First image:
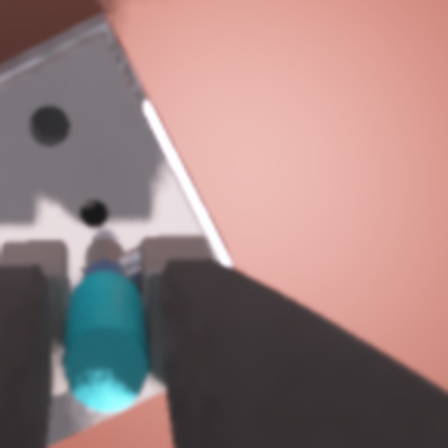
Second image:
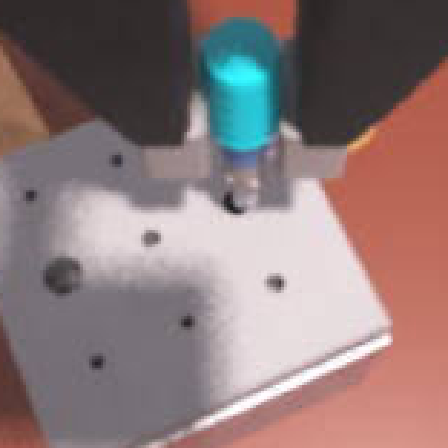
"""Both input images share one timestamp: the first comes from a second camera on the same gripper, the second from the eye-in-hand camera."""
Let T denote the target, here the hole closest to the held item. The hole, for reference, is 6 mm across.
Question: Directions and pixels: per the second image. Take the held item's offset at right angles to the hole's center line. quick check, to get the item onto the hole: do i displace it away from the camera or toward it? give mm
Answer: away from the camera, 2.8 mm
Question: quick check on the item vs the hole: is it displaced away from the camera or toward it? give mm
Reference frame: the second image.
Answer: toward the camera, 2.8 mm
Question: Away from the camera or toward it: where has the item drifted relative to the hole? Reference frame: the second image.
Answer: Toward it
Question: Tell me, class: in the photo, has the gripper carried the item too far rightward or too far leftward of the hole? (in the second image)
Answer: It has carried it too far rightward.
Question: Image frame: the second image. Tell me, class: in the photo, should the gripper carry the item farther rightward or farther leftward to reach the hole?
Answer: It should carry it farther leftward.
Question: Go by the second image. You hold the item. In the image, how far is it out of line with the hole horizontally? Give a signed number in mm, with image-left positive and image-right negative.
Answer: -1.9 mm
